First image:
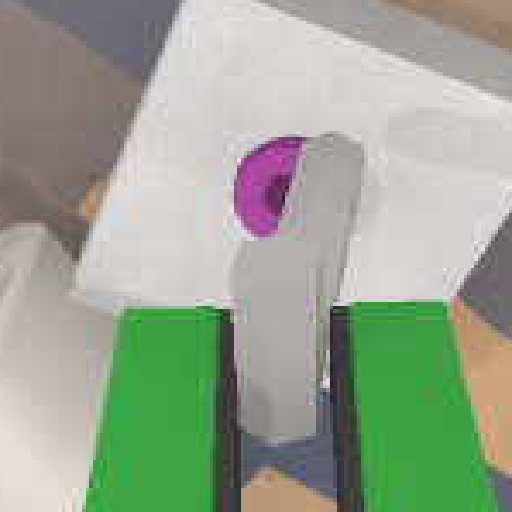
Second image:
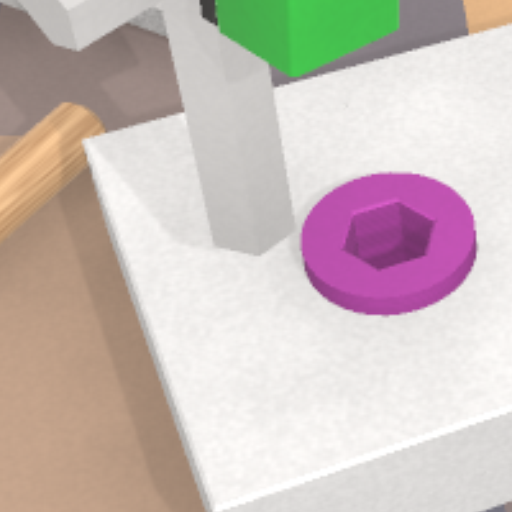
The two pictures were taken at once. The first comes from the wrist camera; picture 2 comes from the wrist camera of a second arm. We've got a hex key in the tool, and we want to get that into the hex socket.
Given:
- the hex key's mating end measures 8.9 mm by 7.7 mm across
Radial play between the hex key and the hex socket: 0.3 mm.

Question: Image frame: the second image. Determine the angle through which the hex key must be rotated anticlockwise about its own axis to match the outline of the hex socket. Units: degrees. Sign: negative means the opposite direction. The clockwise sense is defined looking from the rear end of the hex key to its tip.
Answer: -23
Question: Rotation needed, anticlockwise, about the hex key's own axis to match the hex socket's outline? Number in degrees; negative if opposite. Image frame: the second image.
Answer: -23
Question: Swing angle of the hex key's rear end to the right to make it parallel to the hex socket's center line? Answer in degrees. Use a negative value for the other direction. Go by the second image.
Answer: -1
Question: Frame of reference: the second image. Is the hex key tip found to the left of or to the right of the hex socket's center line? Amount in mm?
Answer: 12.8 mm left
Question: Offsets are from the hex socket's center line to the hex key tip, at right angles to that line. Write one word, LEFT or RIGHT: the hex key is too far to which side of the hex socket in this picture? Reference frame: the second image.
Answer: LEFT
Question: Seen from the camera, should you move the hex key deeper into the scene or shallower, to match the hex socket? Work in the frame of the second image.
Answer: Deeper
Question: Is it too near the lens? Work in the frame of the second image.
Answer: Yes
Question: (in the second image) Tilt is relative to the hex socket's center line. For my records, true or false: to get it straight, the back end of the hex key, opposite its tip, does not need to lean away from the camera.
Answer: False
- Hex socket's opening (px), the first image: (295, 199)
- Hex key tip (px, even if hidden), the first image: (333, 157)
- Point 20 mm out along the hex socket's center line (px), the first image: (285, 297)
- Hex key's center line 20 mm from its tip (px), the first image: (310, 251)
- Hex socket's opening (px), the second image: (388, 233)
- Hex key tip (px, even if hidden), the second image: (252, 224)
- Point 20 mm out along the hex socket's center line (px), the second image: (368, 88)
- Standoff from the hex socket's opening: 6.4 mm
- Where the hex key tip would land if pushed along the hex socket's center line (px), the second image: (261, 268)
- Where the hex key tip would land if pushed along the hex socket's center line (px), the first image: (335, 129)
